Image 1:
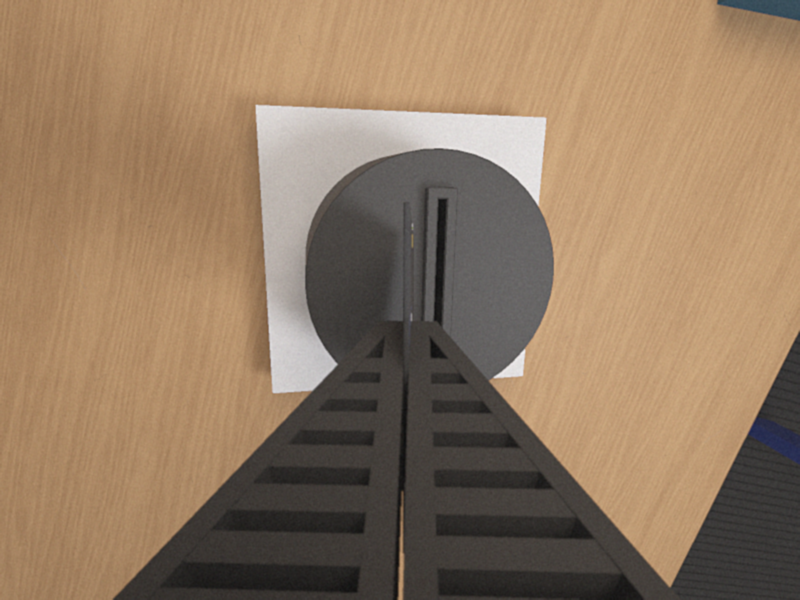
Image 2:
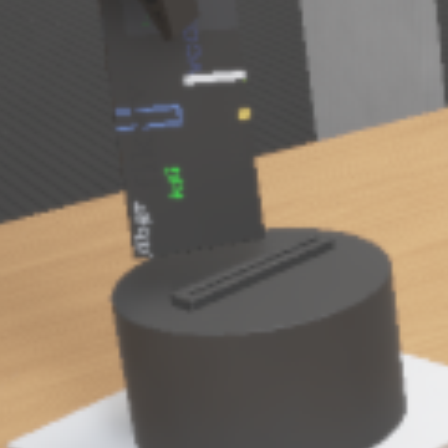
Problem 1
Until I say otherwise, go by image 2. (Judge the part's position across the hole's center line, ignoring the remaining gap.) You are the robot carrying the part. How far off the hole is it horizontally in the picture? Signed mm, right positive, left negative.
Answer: -16 mm
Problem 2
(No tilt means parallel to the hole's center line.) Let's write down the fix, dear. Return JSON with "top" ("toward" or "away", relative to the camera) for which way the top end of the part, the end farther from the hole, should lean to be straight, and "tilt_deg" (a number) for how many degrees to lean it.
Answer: {"top": "toward", "tilt_deg": 17.4}
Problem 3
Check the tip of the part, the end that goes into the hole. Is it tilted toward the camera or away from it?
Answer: Toward the camera
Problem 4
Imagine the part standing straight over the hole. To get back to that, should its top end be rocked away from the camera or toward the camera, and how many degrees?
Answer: Toward the camera, 17.4 degrees.
